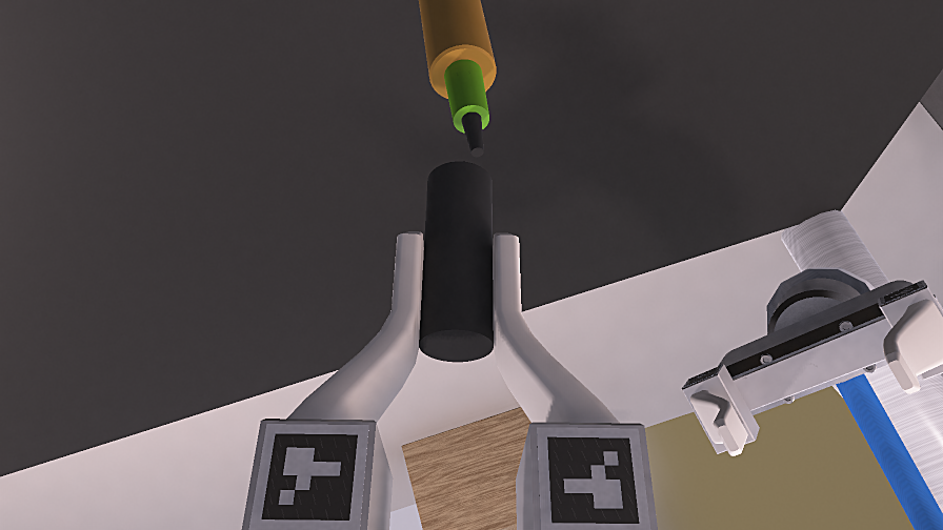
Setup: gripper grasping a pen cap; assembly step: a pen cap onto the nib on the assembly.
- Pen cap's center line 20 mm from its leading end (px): [458, 260]
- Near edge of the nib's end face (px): [476, 147]

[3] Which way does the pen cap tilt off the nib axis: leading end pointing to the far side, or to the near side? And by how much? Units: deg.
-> 5° to the near side

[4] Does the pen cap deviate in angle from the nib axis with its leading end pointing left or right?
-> Right

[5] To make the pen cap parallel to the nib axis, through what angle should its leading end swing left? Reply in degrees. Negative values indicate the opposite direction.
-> 8
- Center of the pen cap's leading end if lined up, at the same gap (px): [482, 177]

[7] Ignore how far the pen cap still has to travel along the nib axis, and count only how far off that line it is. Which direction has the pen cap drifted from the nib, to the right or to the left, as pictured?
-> It has drifted to the left.

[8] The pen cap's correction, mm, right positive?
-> 5 mm
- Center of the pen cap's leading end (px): [459, 181]
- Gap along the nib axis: 8 mm
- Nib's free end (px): [477, 152]
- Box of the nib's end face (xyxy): [471, 147, 483, 157]
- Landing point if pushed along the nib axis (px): [455, 156]
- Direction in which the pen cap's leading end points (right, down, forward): [0.01, -0.85, 0.53]
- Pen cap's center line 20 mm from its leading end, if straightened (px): [471, 254]
